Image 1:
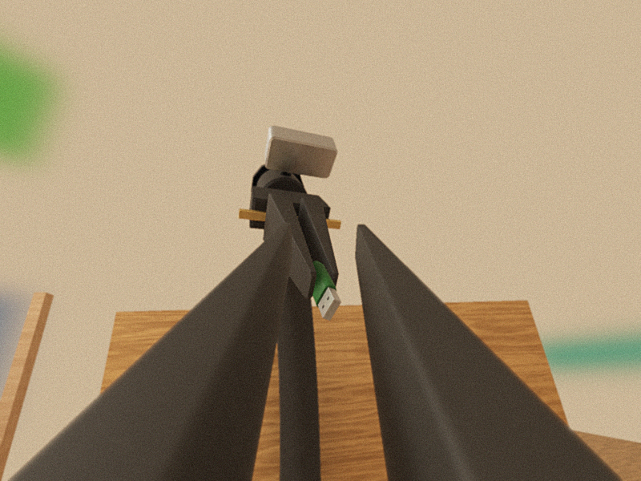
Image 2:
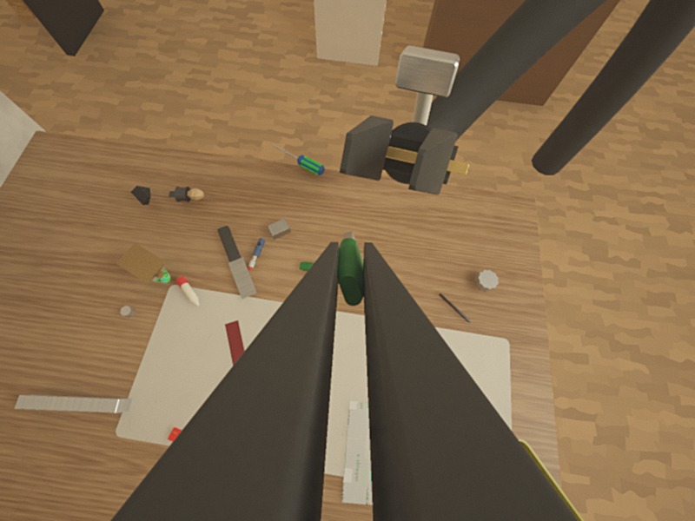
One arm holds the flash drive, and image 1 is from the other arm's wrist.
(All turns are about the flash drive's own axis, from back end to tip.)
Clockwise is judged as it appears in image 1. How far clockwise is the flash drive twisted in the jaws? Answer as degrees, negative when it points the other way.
18
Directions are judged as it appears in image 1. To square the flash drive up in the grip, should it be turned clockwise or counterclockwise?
counterclockwise
